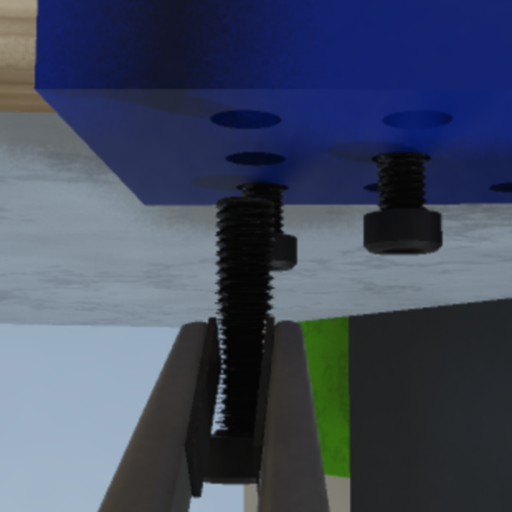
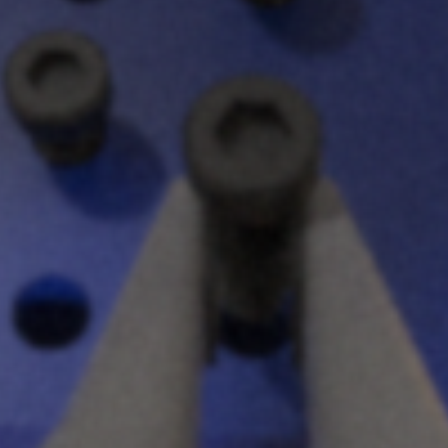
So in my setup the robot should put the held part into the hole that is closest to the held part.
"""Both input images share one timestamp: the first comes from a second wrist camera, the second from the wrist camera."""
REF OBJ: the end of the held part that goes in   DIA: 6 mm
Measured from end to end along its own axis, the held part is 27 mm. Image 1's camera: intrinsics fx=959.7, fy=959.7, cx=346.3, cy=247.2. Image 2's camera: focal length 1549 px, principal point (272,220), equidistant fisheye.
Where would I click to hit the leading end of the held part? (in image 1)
(245,201)

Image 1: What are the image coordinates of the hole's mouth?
(245,119)

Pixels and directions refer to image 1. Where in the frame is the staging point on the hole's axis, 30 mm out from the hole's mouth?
(244,421)

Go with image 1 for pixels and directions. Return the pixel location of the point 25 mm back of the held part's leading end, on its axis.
(244,457)

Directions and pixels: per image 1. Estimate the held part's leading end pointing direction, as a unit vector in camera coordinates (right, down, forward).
[-0.01, -0.99, 0.14]

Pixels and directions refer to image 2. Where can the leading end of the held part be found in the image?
(252,286)

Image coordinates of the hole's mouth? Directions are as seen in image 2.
(252,321)

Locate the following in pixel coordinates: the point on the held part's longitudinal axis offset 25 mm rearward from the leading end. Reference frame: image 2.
(252,146)

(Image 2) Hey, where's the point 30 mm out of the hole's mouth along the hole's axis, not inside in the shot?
(252,166)

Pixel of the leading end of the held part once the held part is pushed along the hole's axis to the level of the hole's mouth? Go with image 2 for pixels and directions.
(253,322)

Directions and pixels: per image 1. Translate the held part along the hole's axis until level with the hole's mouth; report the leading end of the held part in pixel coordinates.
(245,119)
